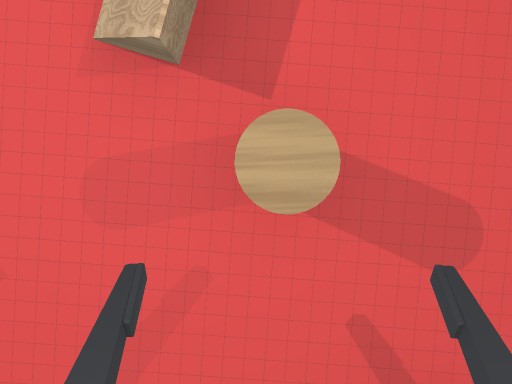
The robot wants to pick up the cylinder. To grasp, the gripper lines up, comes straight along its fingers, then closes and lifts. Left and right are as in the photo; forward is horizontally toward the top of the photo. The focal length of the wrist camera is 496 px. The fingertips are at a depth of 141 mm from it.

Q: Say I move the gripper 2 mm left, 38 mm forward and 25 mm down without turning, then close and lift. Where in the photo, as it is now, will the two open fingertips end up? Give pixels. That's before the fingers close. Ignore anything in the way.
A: [156, 140] and [402, 141]

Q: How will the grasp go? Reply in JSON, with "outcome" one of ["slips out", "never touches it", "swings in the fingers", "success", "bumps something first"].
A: {"outcome": "success"}
